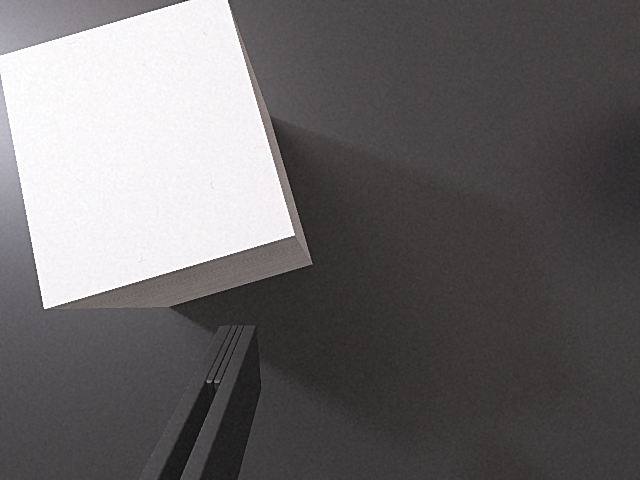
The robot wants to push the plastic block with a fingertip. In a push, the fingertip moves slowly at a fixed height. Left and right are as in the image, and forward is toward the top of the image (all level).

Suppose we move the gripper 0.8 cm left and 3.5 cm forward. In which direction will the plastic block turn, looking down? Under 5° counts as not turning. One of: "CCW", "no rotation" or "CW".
CCW

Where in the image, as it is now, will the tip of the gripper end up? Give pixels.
(215, 218)

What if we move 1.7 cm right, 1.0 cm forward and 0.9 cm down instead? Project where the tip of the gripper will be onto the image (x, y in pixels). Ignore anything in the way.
(313, 316)

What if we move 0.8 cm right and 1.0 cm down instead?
(279, 353)
